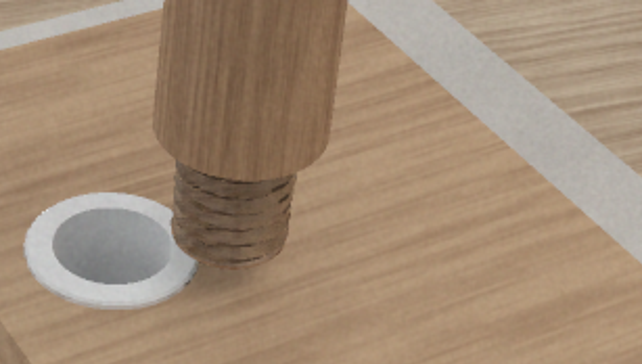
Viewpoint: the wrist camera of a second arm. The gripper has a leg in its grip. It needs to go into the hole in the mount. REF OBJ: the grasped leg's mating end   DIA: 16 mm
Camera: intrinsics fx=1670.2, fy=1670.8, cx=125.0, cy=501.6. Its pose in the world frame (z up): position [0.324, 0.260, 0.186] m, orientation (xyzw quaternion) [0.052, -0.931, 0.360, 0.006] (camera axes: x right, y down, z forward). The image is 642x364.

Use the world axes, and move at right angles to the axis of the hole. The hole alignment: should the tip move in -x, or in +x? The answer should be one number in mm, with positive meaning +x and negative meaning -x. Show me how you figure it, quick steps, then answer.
Move right ≈ -15.4 mm, along [-1.00, -0.02, 0.00]
Move away from the camera ≈ 1.1 mm, along [0.02, -1.00, 0.00]
x: -15.4 × -1.0 + 1.1 × 0.02 = 15.4 mm
=> 15.4
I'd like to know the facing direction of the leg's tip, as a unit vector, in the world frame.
[0.00, 0.00, -1.00]
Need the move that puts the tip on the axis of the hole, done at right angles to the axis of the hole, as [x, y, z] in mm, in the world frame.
[15.5, -0.7, 0.0]
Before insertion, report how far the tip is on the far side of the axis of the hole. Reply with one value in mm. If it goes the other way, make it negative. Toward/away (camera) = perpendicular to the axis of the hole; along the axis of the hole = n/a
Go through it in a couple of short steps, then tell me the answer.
Tip at [228, 234], hole at [112, 245]
Gap along the axis ≈ 4.4 mm
Pushed straight in, it lands at [225, 259]
Its miss has a component of 5.0 px toward the camera
Scale that way ≈ 4.71 px/mm
Offset = 5.0 / 4.71 = 1.1 mm
=> -1.1
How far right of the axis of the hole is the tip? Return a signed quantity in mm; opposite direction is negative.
15.4
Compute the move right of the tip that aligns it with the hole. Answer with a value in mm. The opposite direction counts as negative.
-15.4
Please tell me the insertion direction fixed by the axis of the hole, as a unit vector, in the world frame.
[0.00, 0.00, -1.00]
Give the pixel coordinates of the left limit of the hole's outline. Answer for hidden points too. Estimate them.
[52, 240]
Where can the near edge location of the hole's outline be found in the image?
[107, 284]
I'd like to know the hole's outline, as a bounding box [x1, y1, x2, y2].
[52, 207, 172, 284]
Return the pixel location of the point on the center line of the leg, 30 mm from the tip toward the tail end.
[251, 36]
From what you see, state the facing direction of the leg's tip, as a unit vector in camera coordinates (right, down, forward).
[-0.05, 0.67, 0.74]
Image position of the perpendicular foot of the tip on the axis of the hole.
[113, 219]
